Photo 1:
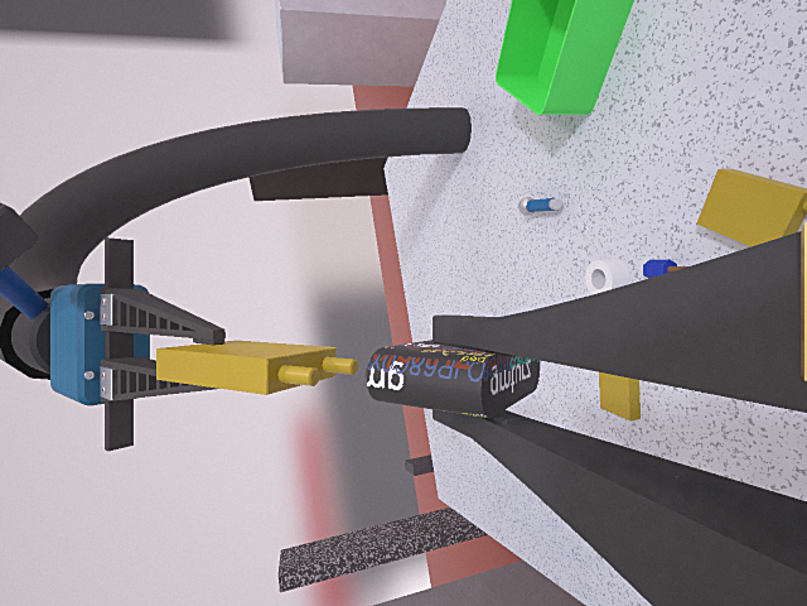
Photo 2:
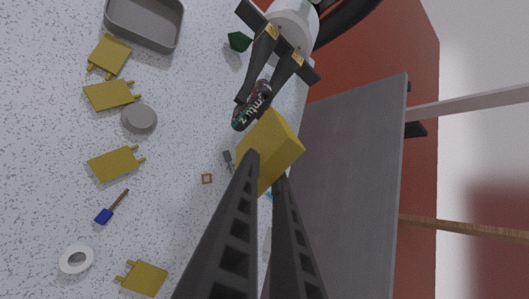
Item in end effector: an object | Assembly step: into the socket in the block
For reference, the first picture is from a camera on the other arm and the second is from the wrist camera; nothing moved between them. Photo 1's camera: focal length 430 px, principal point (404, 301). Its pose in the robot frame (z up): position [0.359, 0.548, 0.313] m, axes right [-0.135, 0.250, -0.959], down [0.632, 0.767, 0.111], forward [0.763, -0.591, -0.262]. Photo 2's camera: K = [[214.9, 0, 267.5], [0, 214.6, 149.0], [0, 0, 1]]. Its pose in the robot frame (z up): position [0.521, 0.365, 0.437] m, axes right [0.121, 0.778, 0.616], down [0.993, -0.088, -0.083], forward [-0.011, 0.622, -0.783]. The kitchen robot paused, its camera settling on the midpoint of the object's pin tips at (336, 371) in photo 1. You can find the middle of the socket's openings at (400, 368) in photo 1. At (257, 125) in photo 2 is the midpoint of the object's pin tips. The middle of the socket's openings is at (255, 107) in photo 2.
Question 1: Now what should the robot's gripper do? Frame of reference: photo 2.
Swing the object's rear end 4° to the left and 5° further from the camera, pivoting on its tip. Move the object 1.0 mm to the left and 4.6 mm nearer to the camera. Then slide it straight in.

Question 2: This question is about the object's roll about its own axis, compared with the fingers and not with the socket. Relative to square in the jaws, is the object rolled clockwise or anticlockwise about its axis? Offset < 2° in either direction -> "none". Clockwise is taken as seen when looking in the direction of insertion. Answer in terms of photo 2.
none
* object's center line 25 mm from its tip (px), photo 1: (283, 366)
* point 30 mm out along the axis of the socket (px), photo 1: (330, 361)
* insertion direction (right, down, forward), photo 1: [0.84, 0.00, -0.54]
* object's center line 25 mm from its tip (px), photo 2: (260, 137)
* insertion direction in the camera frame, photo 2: [-0.06, -0.51, 0.86]
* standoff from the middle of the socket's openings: 29.4 mm
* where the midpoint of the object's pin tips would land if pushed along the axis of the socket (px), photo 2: (256, 112)
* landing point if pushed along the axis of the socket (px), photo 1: (404, 379)
